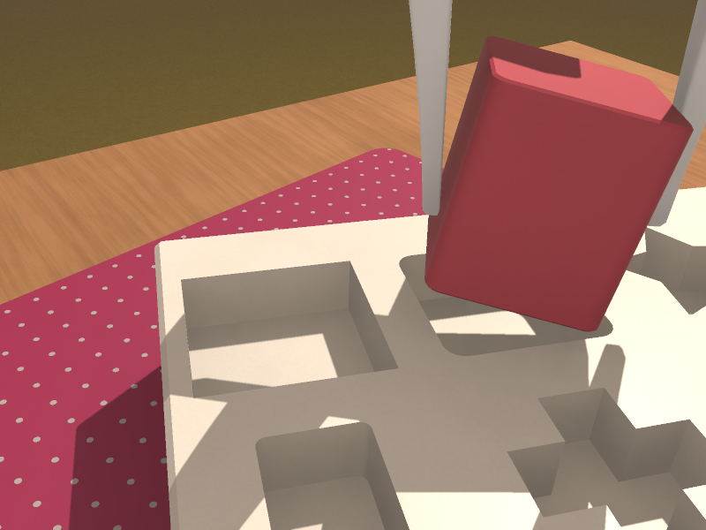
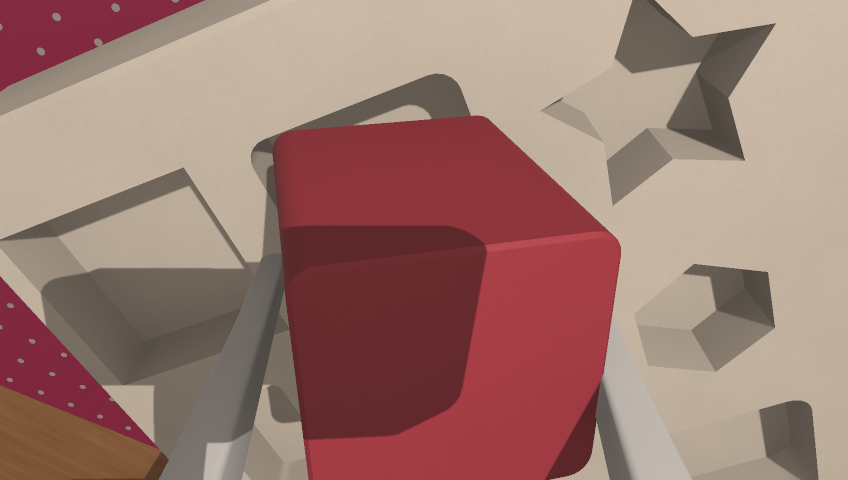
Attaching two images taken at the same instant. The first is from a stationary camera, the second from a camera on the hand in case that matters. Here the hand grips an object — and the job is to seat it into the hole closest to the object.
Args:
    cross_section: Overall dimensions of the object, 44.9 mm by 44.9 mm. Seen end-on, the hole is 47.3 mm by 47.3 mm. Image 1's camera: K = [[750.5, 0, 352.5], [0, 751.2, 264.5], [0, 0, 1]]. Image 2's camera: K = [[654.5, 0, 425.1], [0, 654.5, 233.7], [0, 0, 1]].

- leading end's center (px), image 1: (505, 269)
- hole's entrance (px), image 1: (500, 293)
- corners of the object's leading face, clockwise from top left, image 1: (430, 215), (571, 253), (596, 334), (425, 289)
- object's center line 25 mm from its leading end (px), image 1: (537, 187)
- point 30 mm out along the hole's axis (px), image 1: (516, 197)
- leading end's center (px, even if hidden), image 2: (390, 223)
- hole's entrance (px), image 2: (388, 201)
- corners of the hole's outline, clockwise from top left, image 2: (241, 148), (452, 65), (520, 249), (337, 310)
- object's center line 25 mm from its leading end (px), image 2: (416, 284)
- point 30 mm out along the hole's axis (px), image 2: (387, 281)
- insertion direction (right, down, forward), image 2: [-0.04, -0.53, 0.85]
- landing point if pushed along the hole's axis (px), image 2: (390, 204)
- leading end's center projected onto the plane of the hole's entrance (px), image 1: (501, 294)

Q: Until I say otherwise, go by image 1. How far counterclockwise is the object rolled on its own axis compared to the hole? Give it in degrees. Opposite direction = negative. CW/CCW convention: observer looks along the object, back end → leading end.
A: -21.3

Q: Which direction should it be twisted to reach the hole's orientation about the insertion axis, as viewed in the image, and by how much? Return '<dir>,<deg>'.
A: counterclockwise,21.3

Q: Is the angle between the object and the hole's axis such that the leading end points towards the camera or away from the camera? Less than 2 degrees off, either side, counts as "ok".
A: towards

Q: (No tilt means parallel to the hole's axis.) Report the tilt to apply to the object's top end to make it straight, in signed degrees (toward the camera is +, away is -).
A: +6.2°

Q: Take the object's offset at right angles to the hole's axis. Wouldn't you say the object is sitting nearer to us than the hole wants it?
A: Yes

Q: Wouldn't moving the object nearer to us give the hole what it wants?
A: No

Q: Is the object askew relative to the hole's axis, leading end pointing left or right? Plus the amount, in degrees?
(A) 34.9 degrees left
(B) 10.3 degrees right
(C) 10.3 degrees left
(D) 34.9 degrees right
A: C

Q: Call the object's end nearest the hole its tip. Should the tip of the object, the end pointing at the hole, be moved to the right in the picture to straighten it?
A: Yes

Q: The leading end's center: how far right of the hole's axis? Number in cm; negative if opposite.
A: +0.04

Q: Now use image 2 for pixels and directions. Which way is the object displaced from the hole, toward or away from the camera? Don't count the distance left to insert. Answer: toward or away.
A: away

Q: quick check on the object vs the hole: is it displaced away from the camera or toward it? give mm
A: away from the camera, 0.8 mm
